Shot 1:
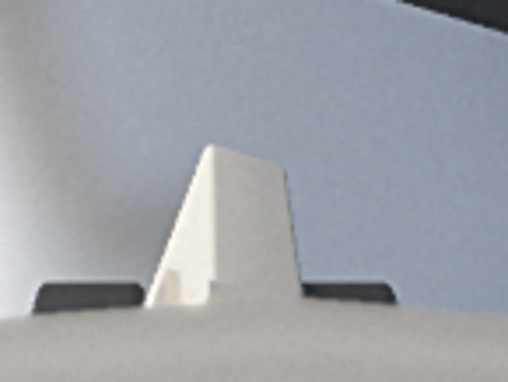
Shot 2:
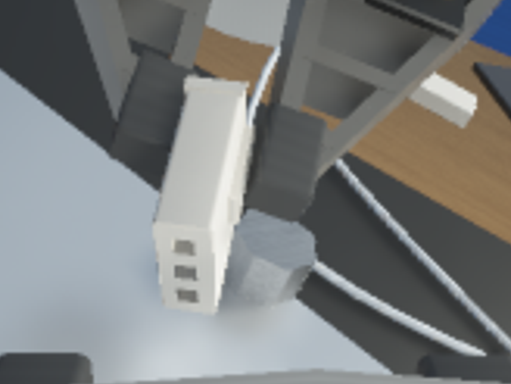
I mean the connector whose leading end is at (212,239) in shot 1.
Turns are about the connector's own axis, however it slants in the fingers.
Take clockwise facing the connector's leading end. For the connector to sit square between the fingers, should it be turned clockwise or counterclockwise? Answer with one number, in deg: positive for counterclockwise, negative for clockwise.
-19.0

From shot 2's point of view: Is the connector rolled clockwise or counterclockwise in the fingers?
Counterclockwise

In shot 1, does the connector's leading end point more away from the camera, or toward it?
Away

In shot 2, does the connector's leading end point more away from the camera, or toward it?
Toward
